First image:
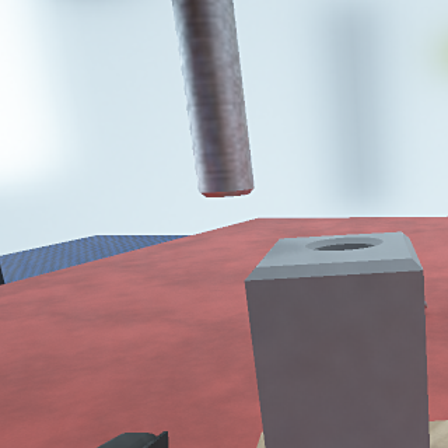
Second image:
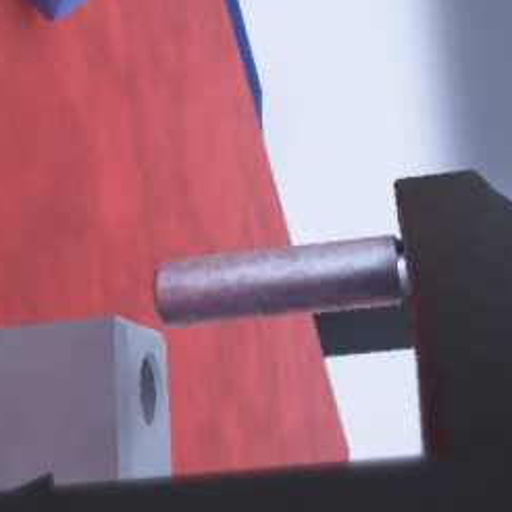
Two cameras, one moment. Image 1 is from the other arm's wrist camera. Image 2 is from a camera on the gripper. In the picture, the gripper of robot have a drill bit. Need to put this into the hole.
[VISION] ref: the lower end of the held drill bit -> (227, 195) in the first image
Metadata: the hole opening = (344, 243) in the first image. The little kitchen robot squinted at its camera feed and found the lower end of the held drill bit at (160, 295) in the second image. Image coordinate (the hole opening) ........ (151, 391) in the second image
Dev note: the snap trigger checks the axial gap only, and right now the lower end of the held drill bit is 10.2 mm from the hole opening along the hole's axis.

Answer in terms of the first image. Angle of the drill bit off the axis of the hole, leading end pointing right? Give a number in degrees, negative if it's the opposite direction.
0
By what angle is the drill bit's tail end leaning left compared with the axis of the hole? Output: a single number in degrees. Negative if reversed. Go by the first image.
0
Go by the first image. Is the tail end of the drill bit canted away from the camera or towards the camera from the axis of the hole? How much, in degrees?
0°
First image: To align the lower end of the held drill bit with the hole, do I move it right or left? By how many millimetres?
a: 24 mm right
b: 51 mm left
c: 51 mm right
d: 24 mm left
a
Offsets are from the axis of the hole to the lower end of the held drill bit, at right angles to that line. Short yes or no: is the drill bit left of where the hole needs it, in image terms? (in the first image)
Yes
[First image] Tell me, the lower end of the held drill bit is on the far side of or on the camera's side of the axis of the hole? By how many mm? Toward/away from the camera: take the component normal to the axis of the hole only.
Far side, 19 mm
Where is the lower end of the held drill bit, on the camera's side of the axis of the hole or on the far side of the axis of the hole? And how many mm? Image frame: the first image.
Far side, 19 mm
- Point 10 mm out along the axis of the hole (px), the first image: (340, 195)
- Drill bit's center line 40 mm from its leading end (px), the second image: (376, 271)
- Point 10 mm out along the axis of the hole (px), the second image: (198, 386)
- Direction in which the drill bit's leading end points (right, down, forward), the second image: [-0.99, 0.12, 0.11]
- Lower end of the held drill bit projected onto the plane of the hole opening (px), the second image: (107, 300)
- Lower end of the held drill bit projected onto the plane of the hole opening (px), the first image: (233, 239)
